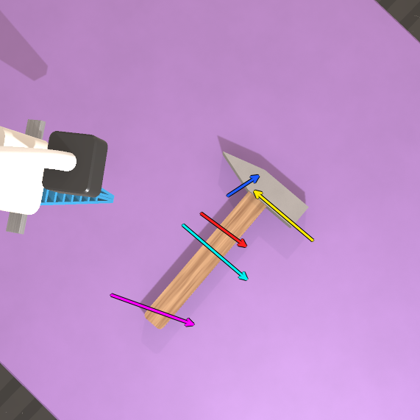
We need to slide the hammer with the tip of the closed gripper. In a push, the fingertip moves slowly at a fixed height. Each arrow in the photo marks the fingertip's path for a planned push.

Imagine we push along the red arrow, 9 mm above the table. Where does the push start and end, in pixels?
From [201, 213] to [245, 245]

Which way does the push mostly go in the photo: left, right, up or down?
right

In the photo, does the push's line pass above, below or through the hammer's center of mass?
Below it

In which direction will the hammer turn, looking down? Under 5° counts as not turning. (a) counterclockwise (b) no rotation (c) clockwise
a
